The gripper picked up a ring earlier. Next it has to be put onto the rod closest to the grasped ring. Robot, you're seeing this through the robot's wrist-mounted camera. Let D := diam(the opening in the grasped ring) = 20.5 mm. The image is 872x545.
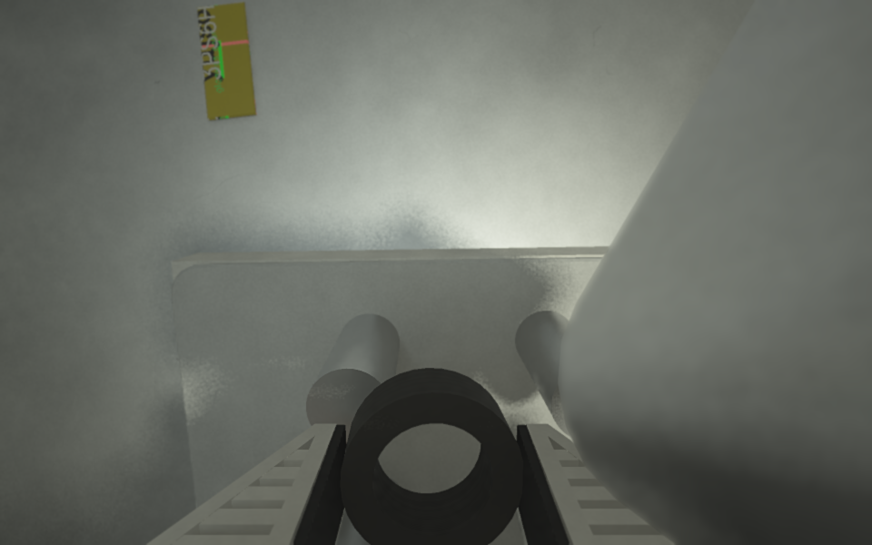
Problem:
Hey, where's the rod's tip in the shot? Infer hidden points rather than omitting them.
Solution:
(348, 408)
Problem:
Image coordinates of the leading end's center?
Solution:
(428, 444)
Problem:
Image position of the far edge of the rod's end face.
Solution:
(343, 446)
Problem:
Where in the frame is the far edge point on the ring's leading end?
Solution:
(417, 517)
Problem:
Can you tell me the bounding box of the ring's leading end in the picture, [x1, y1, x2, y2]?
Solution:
[348, 367, 507, 518]
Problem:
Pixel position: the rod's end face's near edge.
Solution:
(353, 369)
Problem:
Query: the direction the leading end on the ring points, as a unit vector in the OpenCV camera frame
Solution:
[-0.07, -0.13, 0.99]
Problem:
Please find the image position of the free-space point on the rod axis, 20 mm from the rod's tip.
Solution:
(330, 462)
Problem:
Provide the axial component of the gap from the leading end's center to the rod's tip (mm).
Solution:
10.8 mm
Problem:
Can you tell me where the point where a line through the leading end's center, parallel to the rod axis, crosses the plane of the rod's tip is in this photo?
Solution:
(428, 417)
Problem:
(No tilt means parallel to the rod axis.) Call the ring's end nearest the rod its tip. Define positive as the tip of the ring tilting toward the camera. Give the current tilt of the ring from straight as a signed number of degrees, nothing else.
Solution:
-4
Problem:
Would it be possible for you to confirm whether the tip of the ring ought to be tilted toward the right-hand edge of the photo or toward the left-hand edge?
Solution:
It ought to be tilted toward the right-hand edge.
